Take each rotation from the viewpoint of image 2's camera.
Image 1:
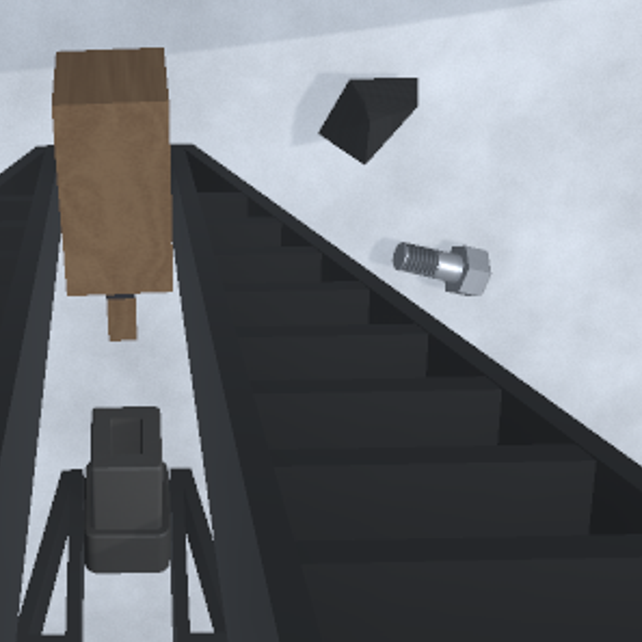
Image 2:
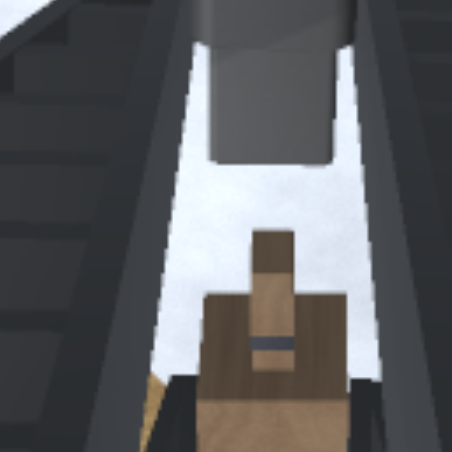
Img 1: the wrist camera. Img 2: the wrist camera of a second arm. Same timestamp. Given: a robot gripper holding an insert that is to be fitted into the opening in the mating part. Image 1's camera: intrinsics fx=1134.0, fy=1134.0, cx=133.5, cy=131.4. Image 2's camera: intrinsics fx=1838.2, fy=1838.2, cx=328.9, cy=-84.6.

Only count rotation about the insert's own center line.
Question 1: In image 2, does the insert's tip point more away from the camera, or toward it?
Toward
